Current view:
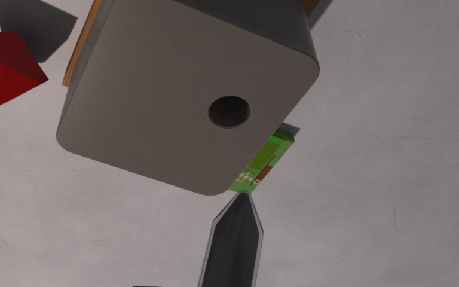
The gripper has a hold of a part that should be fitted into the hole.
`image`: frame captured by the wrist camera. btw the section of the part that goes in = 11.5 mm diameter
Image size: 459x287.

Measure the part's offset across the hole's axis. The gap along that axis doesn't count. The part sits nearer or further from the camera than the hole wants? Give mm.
Nearer, 14.7 mm.
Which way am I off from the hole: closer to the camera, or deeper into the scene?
Closer to the camera.
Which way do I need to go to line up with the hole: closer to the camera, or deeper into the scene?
Deeper into the scene.
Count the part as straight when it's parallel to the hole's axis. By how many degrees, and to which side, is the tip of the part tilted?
12° to the right
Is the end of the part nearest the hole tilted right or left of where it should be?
right
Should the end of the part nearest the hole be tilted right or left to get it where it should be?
left
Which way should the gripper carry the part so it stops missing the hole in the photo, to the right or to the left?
It should carry it to the left.
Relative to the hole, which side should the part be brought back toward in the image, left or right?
Left
